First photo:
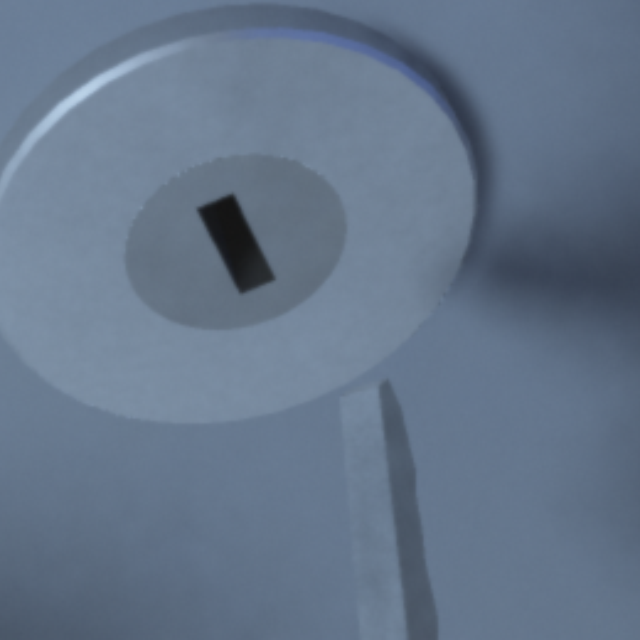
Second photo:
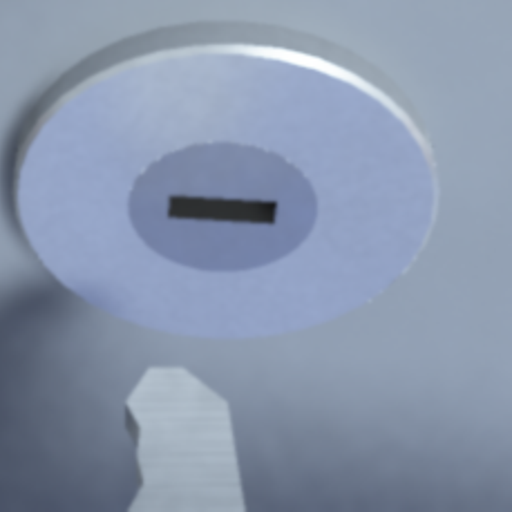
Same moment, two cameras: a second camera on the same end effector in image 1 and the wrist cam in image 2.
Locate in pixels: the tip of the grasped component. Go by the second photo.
[165, 379]

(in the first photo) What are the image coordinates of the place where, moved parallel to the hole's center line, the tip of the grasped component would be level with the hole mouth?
[325, 256]

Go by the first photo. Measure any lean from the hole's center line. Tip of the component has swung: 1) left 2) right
2

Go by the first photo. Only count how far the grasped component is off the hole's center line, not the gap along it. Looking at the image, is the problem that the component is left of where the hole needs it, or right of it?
It's right of it.

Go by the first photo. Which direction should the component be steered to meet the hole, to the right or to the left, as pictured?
It should be steered to the left.

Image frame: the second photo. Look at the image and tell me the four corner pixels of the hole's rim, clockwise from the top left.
[169, 194], [277, 201], [274, 223], [167, 217]

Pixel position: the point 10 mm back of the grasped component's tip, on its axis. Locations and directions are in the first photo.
[393, 551]

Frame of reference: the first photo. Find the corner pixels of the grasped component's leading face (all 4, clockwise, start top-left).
[351, 388], [388, 378], [400, 406], [363, 416]

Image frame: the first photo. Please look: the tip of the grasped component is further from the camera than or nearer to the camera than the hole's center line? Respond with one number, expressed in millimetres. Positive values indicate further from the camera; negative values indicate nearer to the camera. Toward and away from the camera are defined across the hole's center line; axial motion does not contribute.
+3

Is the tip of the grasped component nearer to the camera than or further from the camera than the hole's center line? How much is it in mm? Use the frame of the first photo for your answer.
3 mm further

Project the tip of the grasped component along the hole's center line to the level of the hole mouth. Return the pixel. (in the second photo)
[167, 248]

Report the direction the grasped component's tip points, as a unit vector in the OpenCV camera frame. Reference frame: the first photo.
[0.00, -0.47, 0.88]

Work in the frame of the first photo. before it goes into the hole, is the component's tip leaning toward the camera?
no

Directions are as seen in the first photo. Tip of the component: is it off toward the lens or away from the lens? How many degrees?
Away from the lens, 4.1°

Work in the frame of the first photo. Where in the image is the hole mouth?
[236, 244]

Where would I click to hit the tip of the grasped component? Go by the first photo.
[375, 397]

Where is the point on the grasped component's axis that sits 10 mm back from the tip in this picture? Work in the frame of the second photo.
[179, 504]

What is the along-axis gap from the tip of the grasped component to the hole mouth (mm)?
11

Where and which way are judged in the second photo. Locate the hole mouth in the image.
[222, 209]

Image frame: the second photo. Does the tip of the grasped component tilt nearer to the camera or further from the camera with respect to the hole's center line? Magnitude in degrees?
9.1° further

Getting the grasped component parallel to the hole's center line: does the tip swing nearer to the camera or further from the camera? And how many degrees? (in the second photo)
9.1° nearer
